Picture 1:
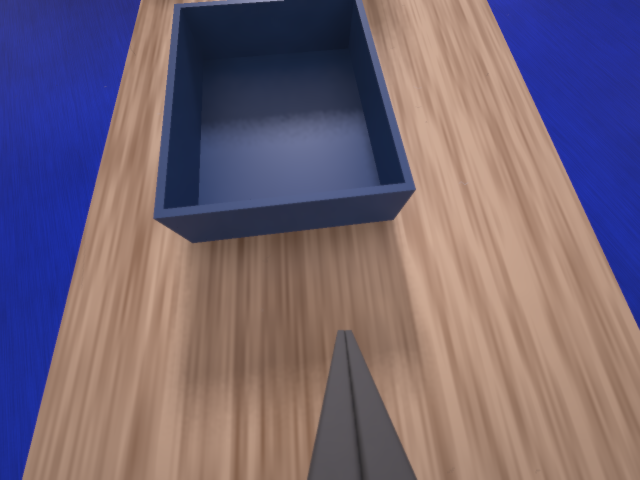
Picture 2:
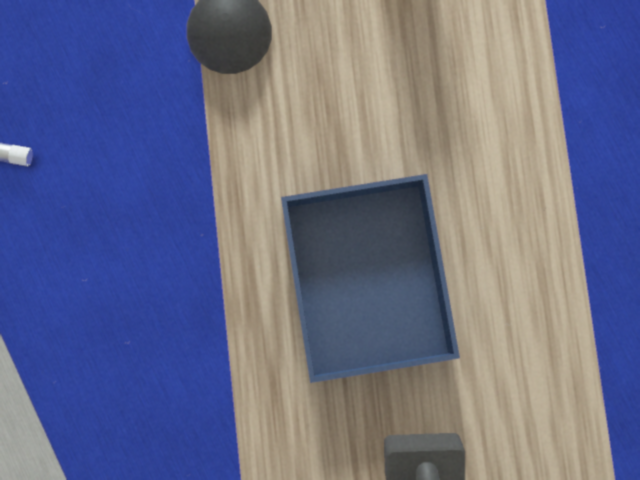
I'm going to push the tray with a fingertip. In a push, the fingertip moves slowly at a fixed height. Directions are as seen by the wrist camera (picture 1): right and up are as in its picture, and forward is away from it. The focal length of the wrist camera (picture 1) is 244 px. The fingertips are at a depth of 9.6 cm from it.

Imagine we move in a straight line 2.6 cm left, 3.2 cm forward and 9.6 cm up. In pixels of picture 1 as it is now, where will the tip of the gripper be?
(287, 132)

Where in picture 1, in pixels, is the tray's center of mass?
(282, 117)

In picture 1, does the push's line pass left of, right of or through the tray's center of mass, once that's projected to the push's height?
Through it

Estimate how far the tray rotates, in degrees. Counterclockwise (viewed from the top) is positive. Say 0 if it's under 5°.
0

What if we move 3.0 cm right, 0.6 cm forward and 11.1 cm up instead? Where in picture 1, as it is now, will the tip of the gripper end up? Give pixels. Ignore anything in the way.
(414, 67)

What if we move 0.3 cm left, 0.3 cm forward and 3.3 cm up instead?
(334, 255)

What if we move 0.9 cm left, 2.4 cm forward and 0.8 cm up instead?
(320, 304)

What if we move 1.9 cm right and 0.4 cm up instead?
(392, 330)
